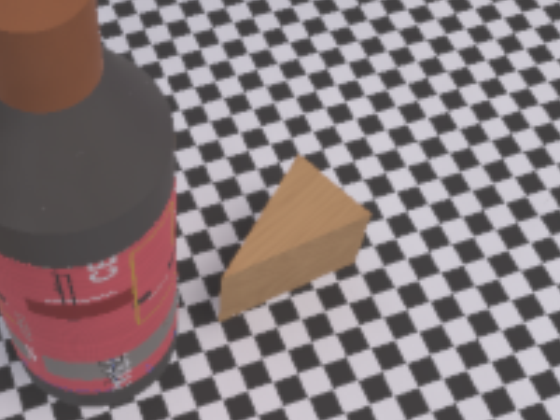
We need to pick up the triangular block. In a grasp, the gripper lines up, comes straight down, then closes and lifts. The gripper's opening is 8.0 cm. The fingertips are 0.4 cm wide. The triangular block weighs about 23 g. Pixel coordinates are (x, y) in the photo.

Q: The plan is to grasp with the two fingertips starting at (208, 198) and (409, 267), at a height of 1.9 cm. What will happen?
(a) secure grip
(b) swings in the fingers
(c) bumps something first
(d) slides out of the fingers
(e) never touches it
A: a
